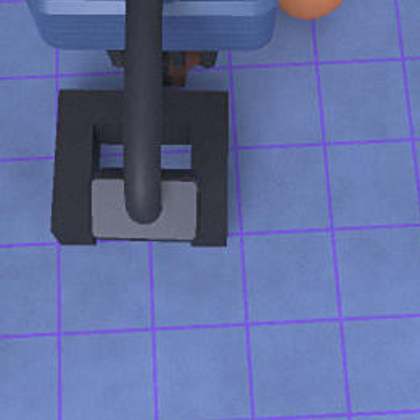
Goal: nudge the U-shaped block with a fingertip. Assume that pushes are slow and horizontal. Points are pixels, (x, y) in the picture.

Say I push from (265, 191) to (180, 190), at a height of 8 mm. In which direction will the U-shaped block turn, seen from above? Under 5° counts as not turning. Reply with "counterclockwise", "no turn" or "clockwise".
clockwise
